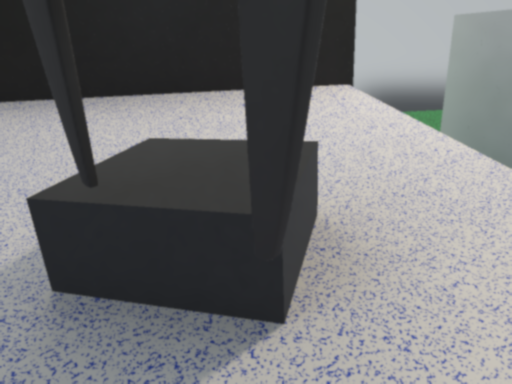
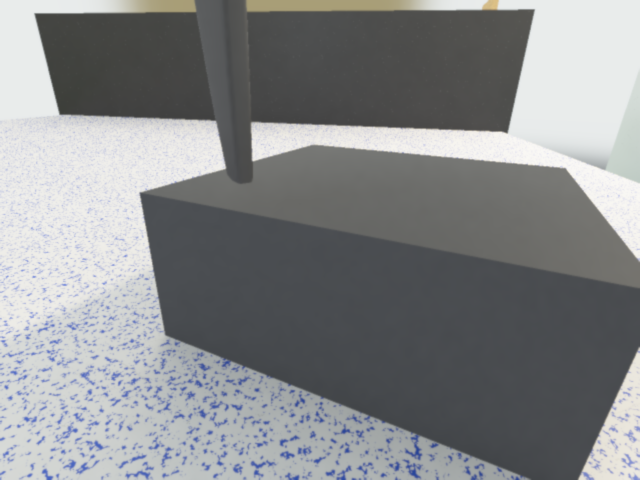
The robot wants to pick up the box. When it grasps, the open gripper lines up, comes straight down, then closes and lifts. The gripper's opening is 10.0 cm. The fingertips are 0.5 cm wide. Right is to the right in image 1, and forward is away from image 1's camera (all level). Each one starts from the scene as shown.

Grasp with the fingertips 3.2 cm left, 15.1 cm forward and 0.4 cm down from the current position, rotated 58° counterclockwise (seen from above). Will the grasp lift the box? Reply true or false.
false

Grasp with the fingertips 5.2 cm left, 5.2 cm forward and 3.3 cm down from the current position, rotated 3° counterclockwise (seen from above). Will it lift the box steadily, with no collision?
No
